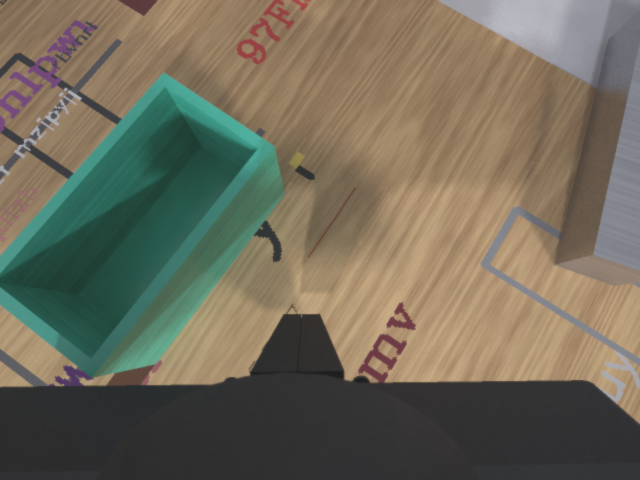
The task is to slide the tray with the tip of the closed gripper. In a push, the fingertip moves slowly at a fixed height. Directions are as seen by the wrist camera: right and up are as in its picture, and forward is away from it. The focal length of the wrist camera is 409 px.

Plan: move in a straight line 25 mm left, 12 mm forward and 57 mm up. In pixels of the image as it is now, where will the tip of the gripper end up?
(244, 188)

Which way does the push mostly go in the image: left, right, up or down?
up

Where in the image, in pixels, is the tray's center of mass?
(163, 233)

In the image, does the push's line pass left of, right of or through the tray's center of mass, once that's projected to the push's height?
Right of it

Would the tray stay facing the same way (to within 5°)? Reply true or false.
false
